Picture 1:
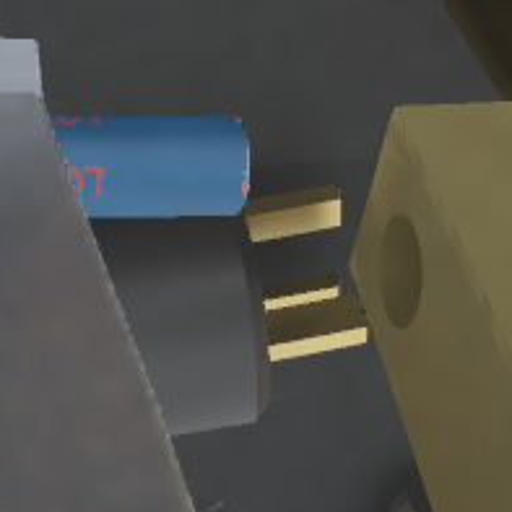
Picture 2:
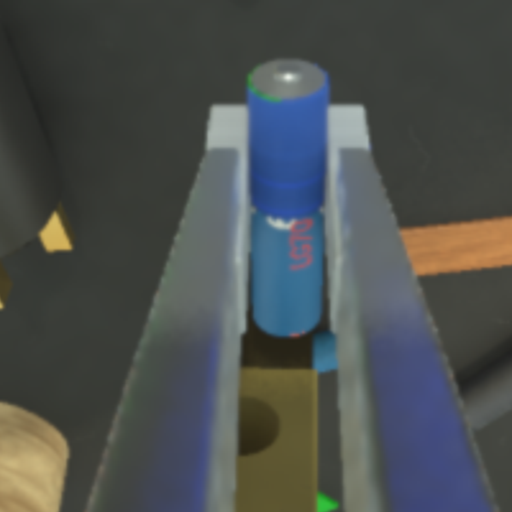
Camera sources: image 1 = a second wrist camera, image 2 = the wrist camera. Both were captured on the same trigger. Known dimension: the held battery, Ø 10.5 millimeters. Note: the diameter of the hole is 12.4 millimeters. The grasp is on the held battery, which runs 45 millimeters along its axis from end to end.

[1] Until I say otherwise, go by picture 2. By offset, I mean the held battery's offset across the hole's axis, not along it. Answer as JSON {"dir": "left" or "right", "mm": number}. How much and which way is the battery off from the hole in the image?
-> {"dir": "right", "mm": 7.5}

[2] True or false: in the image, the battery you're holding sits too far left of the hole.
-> False

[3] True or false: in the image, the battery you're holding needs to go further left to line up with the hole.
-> True

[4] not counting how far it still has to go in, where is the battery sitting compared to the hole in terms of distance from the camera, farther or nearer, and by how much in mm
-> farther, 9.8 mm
